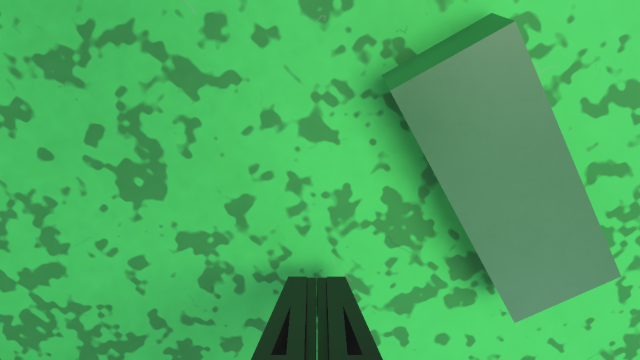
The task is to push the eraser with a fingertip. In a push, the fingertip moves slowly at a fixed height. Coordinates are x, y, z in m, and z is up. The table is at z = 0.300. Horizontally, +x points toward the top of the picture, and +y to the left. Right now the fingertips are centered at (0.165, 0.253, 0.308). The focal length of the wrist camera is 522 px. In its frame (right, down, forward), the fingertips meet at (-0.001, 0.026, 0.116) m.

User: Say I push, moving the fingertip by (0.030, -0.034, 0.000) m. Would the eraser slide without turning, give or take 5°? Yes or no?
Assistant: No

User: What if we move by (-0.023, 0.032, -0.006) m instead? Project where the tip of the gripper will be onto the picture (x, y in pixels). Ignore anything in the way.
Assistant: (190, 358)
